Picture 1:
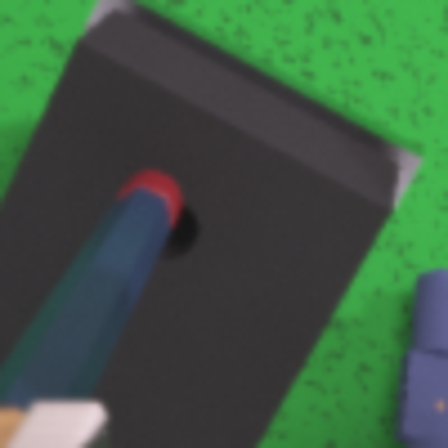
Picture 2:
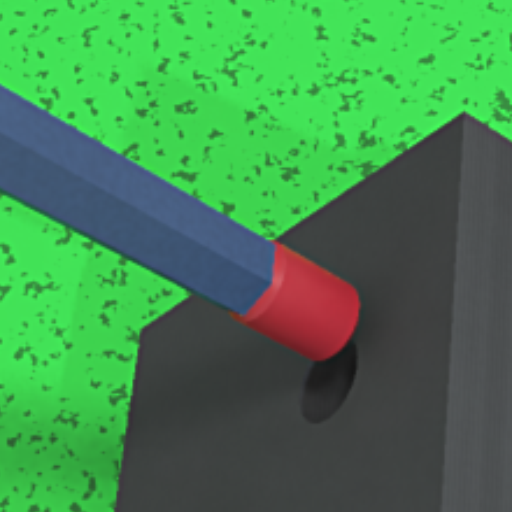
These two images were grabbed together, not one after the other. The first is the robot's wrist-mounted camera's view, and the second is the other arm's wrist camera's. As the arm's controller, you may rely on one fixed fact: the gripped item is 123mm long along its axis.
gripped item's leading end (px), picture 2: [335, 325]

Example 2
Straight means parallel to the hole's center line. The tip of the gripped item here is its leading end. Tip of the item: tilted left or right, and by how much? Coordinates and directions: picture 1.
Left by 5°

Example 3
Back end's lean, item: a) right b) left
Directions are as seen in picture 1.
a
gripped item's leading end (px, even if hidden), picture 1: [152, 198]

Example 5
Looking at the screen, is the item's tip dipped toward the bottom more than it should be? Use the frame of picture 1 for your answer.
Yes

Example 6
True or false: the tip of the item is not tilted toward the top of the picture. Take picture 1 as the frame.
True
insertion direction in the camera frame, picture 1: [0.00, -0.40, 0.92]
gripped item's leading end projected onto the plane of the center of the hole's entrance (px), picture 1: [155, 193]
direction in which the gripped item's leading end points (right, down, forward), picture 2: [0.67, 0.28, 0.69]
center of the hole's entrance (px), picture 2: [327, 378]
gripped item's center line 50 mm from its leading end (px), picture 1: [105, 279]
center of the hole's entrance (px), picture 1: [165, 228]
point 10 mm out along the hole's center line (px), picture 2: [251, 344]
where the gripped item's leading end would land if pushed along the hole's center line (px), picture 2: [355, 334]

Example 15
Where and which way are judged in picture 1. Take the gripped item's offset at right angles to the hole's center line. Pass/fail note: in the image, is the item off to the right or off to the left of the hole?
Off to the left

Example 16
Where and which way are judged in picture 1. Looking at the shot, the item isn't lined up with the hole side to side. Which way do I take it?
Right

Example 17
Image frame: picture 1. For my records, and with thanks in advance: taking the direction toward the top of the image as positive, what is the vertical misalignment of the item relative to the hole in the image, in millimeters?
+6 mm
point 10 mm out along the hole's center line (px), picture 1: [154, 248]
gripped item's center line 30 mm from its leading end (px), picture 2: [102, 196]

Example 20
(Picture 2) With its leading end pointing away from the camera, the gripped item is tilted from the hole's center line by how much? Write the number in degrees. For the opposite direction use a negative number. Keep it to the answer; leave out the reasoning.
6

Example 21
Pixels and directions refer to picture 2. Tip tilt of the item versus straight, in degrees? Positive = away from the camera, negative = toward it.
+6°
